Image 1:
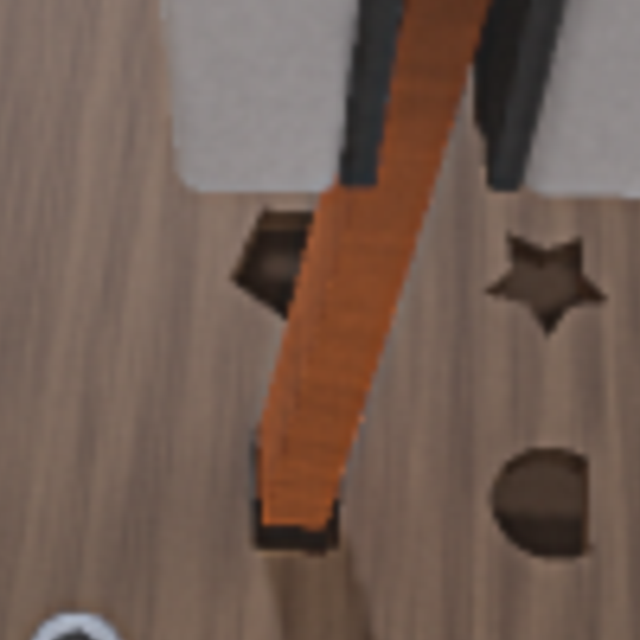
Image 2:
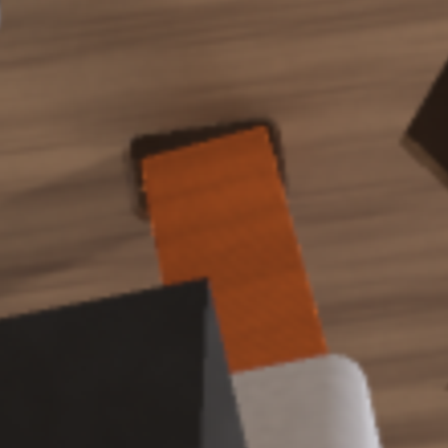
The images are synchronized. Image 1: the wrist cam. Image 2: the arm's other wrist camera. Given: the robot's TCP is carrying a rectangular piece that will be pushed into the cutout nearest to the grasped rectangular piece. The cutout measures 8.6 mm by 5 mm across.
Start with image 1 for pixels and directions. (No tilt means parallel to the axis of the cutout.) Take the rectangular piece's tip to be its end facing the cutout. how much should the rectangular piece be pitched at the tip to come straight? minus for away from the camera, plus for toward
-8°

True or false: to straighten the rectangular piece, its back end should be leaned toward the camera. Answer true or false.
true

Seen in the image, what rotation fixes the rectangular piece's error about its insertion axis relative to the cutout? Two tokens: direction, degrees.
clockwise 4

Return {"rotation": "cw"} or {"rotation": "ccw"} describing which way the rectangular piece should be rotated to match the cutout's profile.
{"rotation": "cw"}

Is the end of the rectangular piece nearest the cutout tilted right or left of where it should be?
left
